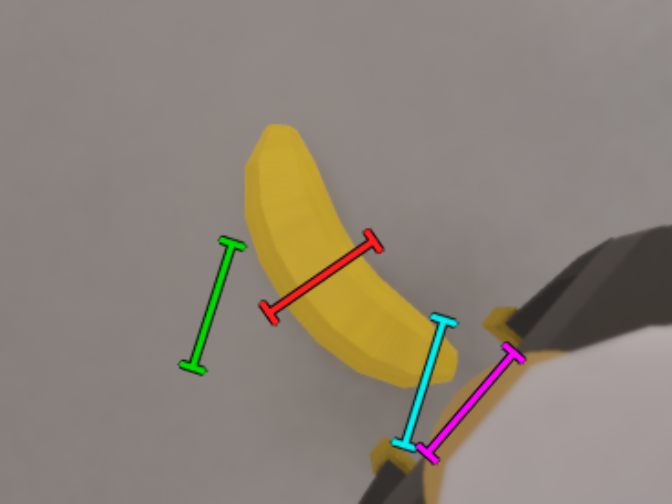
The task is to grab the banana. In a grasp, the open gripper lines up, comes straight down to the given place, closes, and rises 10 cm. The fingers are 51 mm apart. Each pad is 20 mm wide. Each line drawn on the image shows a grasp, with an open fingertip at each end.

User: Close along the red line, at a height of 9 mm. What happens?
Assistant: It's held firmly, and lifts cleanly.
